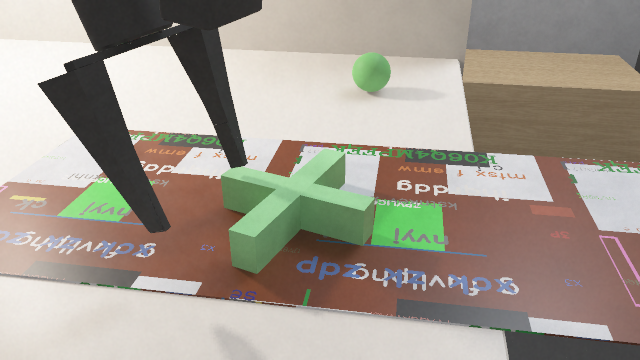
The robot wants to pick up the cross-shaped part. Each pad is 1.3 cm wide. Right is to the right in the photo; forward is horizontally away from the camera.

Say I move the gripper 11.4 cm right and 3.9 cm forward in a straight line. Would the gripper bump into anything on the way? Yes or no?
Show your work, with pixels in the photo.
Path of the gripper's tip: (204, 194) to (342, 172)
Height above the table: 4.4 cm to 4.4 cm
Nothing is in the way.
Answer: No
